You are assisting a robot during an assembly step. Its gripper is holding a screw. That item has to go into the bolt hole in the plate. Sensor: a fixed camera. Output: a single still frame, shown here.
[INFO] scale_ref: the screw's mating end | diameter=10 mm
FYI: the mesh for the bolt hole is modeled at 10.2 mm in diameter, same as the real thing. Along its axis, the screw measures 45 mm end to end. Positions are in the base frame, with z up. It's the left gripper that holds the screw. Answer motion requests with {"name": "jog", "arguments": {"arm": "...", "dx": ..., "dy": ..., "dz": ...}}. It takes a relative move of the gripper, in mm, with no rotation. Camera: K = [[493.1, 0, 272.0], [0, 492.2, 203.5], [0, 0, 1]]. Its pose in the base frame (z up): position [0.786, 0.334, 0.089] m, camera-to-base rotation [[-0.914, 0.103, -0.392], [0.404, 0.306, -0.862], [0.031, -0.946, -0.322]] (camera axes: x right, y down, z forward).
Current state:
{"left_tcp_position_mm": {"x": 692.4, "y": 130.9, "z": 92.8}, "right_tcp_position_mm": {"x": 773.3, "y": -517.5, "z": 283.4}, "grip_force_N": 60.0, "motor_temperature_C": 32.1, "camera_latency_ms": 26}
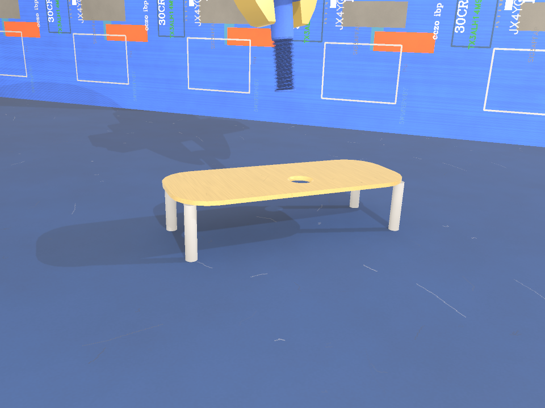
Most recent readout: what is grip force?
60.0 N

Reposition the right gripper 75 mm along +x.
{"name": "jog", "arguments": {"arm": "right", "dx": 75.0, "dy": 0.0, "dz": 0.0}}
